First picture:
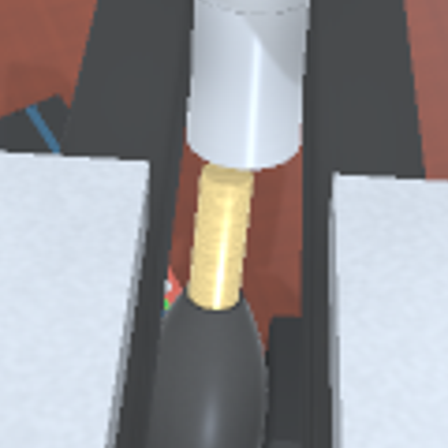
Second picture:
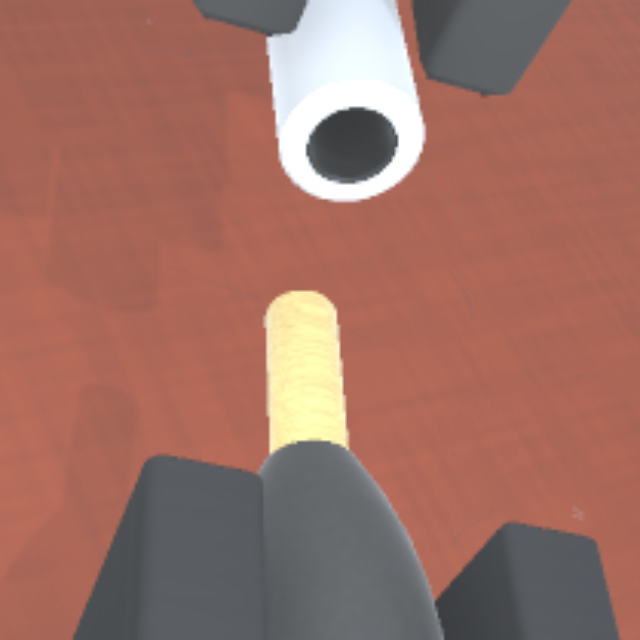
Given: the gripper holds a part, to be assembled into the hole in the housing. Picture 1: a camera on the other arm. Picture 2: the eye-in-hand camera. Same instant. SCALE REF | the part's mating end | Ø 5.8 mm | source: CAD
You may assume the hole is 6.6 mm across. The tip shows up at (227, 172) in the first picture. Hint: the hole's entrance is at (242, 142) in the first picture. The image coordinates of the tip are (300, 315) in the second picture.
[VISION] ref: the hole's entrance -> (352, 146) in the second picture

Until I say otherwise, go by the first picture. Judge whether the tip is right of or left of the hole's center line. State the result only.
Left
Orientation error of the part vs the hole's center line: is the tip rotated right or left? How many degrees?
Right, 3°
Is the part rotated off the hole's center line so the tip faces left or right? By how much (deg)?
Right, 3°
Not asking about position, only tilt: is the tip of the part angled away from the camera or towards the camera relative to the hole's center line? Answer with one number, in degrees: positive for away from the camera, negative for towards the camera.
+1
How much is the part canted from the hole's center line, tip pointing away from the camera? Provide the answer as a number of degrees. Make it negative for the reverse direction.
+1
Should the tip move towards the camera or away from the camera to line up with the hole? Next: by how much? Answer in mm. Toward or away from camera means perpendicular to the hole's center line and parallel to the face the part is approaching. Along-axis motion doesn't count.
Towards, 10 mm
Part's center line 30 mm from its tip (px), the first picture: (202, 393)
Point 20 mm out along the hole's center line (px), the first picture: (232, 306)
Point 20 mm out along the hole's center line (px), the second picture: (383, 333)
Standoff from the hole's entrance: 9 mm
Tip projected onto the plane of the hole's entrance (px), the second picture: (291, 235)
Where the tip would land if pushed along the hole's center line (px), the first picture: (232, 97)
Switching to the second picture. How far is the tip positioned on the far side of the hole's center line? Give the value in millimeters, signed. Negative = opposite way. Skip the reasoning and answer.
+8
